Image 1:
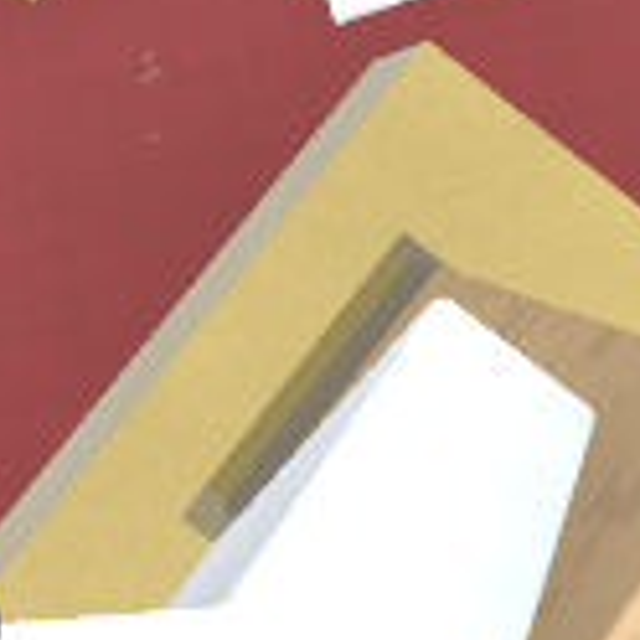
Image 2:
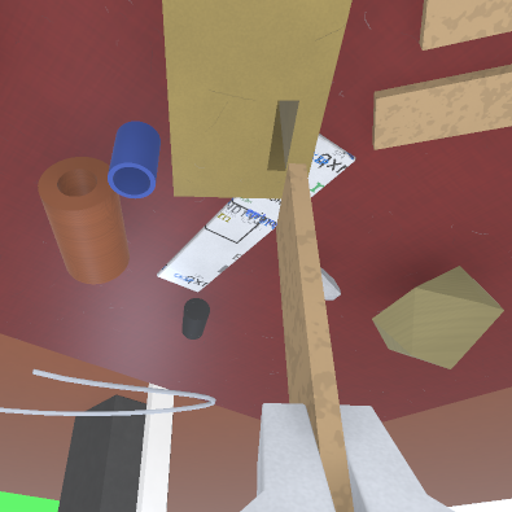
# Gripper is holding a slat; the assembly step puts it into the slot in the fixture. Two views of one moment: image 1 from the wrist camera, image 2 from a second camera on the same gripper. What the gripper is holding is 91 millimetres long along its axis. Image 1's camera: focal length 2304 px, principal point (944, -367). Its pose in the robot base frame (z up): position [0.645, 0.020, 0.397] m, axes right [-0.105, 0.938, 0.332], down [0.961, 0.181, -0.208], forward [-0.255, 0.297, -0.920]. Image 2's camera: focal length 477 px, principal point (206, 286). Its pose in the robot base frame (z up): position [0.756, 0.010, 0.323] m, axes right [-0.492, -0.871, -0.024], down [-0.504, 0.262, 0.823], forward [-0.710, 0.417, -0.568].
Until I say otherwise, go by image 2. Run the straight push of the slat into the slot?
Yes. It's lined up and straight, so push it straight in.
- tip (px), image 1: (347, 437)
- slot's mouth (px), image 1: (325, 394)
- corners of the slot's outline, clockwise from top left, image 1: (402, 230), (463, 277), (244, 565), (179, 518)
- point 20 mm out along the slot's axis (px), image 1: (349, 421)
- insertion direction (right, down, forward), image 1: [-0.33, 0.21, 0.92]
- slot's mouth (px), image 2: (282, 138)
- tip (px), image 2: (289, 197)
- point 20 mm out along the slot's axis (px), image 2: (286, 182)
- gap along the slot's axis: 27 mm
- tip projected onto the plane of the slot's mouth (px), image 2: (283, 136)
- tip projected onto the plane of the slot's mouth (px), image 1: (316, 399)
